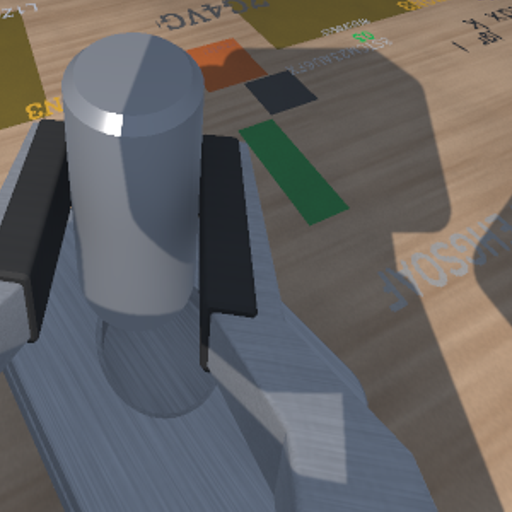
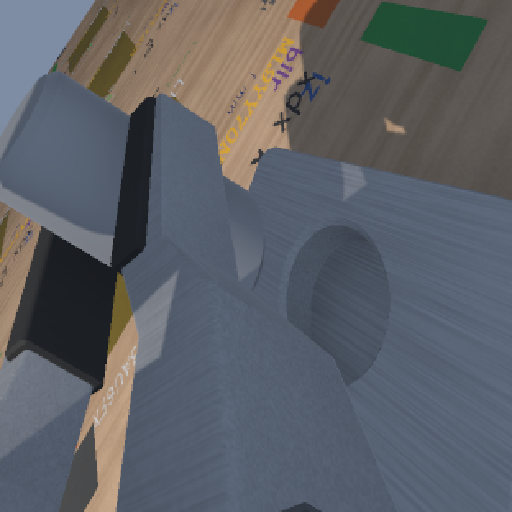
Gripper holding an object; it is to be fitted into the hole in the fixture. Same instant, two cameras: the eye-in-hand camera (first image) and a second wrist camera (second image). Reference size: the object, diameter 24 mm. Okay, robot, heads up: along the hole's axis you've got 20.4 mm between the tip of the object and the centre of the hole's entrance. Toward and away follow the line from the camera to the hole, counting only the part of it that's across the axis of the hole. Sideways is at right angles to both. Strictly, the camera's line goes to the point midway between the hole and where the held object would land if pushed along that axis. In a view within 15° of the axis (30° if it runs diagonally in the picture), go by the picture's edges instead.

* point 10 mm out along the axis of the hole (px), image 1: (159, 300)
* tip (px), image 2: (230, 255)
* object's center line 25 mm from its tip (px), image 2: (126, 190)
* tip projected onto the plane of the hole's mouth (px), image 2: (312, 306)
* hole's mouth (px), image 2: (328, 292)
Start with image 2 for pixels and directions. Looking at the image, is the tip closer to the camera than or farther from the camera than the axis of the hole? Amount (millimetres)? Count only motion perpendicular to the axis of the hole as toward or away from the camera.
3 mm farther
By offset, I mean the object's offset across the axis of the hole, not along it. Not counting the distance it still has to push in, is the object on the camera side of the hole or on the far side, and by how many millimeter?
On the far side, 3 mm.
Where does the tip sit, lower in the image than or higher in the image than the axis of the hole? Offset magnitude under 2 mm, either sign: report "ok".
lower
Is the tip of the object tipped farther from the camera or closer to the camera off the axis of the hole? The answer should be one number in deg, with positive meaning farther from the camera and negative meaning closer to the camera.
+1
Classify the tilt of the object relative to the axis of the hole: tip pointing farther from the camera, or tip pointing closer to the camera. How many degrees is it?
1° farther
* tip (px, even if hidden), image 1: (136, 267)
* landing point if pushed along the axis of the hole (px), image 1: (138, 330)
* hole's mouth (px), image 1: (160, 330)
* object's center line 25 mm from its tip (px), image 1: (134, 178)
